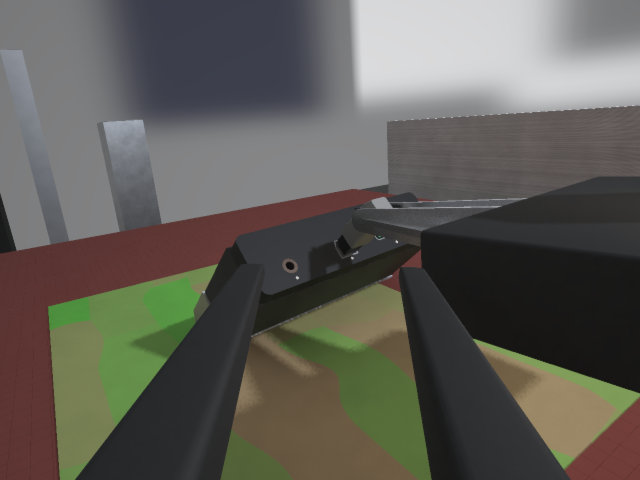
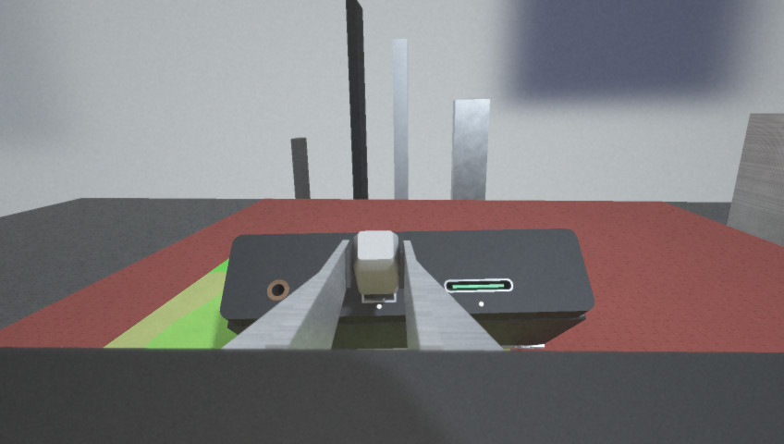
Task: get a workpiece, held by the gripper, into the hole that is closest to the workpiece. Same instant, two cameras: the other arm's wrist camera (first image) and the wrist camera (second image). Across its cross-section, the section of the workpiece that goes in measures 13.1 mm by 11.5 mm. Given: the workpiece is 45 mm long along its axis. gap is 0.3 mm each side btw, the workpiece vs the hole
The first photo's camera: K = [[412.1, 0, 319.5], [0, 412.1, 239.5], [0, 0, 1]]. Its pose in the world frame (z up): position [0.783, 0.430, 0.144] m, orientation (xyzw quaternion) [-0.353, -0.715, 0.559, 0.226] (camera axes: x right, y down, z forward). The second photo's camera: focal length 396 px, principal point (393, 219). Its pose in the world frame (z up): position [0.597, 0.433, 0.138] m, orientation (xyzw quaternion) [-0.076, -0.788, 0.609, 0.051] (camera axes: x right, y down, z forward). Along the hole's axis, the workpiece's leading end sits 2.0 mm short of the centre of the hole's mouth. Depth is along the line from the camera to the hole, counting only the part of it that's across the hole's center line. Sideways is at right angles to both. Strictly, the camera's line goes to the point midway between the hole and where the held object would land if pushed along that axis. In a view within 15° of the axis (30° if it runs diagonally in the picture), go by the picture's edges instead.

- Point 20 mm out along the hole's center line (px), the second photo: (377, 272)
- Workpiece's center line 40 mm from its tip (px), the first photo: (378, 211)
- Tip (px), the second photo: (378, 286)

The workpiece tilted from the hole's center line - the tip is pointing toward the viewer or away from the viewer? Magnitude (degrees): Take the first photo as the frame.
0 degrees
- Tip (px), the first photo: (346, 245)
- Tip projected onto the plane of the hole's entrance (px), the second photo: (378, 287)
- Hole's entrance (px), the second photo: (379, 287)
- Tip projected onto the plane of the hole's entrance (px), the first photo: (345, 247)
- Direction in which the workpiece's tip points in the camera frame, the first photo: [-0.42, 0.53, 0.73]
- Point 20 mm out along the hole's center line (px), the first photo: (359, 231)
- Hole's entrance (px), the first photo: (345, 247)
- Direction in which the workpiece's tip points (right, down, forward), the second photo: [-0.01, 0.47, 0.88]
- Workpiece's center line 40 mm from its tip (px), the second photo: (376, 251)

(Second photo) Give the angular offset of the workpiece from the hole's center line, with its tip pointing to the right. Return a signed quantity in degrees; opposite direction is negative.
0
